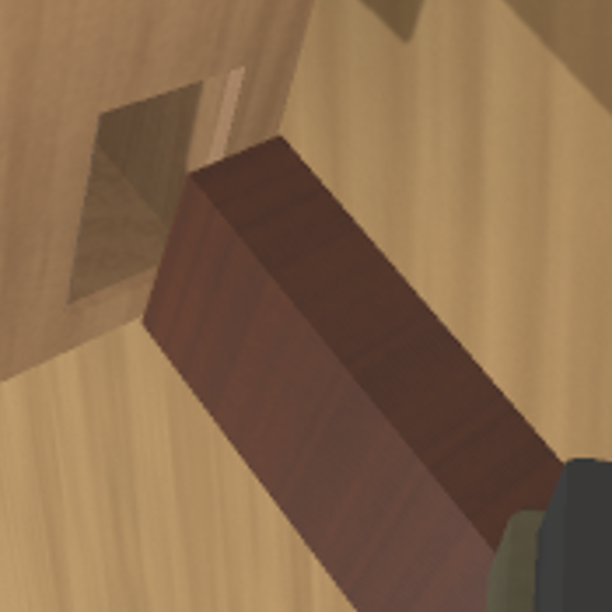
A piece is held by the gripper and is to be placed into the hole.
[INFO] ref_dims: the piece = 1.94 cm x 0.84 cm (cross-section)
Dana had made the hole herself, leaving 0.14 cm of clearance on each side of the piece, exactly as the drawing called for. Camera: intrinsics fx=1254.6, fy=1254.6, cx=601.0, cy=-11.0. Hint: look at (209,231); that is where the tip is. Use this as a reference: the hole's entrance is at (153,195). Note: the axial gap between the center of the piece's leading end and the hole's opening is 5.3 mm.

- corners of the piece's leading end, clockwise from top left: (188,173), (280,134), (227,279), (141,323)
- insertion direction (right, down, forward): [-0.69, -0.59, 0.41]
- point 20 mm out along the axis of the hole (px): (300,372)
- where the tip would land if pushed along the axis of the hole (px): (172,187)
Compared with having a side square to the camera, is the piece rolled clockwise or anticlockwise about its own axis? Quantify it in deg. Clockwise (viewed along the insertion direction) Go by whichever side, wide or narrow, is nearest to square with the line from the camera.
31° clockwise
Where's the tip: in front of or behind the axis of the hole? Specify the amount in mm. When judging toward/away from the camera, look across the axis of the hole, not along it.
0.9 mm behind
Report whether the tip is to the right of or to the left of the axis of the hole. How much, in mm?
1.5 mm right
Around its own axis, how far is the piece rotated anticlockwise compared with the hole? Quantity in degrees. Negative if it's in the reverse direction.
1
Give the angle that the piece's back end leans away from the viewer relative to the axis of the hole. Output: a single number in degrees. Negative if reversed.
5
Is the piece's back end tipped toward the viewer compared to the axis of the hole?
no
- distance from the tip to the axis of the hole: 1.8 mm
